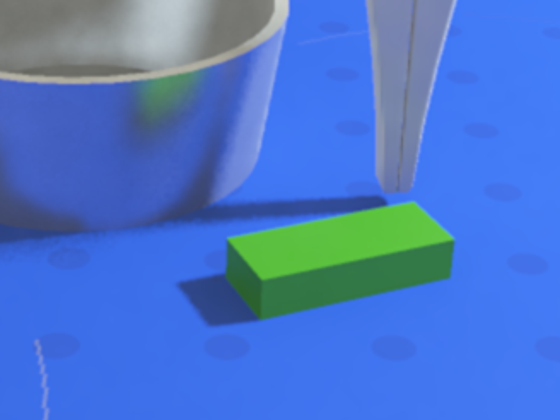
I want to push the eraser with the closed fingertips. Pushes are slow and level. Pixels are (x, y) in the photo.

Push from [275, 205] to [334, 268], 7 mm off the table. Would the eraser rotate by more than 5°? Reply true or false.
true
